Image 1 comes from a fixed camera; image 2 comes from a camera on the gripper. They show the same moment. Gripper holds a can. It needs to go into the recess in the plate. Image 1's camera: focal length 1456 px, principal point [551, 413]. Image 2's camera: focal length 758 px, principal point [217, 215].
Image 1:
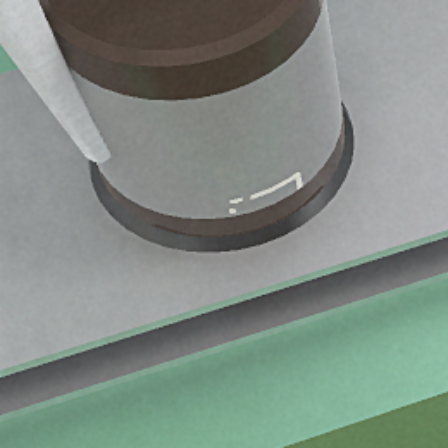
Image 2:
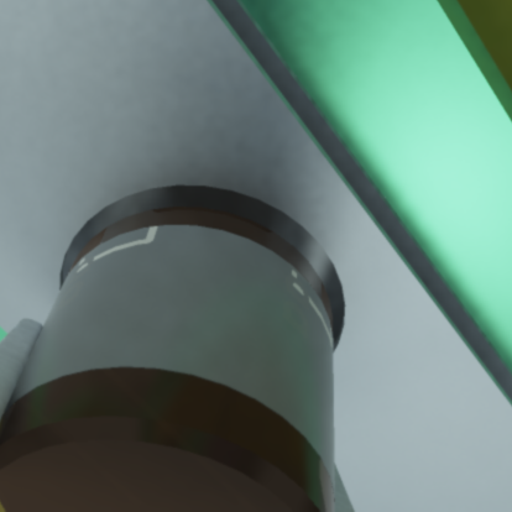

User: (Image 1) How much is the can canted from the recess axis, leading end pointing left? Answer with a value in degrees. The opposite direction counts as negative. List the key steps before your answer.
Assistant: Leading end at [223, 145]
30 mm back along its center line: [197, 46]
If it were straight, that would be at [197, 46]
The difference has a component of 0.0 px right
At about 5.01 px/mm, that's 0.0 / 5.01 = 0.0 mm
Its tail end leans asin(0.0 / 30) = 0° that way
Answer: 0
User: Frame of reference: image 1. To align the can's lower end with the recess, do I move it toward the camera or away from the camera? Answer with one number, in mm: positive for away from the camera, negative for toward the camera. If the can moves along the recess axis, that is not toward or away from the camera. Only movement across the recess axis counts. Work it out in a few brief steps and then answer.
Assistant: Image 1: leading end at [223, 145], recess at [222, 147]
Image 2: leading end at [197, 314], recess at [199, 309]
Let g be the gap along the axis, d the offset away from image 1's camera, and s the offset to the right in image 1
s ≈ 0.3 mm
In image 1 it looks 0.3 mm out along the axis: 0.67 g + 0.74 d = 0.3
In image 2 it looks 1.2 mm out along the axis: 0.65 g - 0.51 d + 0.56 s = 1.2
Solving: g = 1.1 mm, d = -0.6 mm
Answer: 0.6
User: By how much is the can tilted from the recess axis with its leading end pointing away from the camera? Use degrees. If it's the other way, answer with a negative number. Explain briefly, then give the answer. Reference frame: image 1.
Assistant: Leading end at [223, 145]
30 mm back along its center line: [197, 46]
If it were straight, that would be at [197, 46]
The difference has a component of 0.1 px toward the camera
At about 3.57 px/mm, that's 0.1 / 3.57 = 0.0 mm
Its tail end leans asin(0.0 / 30) = 0° that way
Answer: 0
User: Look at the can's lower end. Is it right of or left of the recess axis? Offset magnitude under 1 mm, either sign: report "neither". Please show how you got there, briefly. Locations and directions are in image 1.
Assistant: Leading end at [223, 145], recess at [222, 147]
Gap along the axis ≈ 1.1 mm
Pushed straight in, it lands at [224, 148]
Its miss has a component of 1.5 px right
Scale that way ≈ 4.6 px/mm
Offset = 1.5 / 4.6 = 0.3 mm
Answer: neither
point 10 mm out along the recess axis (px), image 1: [214, 116]
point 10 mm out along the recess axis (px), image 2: [192, 342]
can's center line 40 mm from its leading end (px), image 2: [161, 478]
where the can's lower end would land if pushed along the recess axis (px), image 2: [198, 311]
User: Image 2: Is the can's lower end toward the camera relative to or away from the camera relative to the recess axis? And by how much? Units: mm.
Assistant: away, 0.6 mm
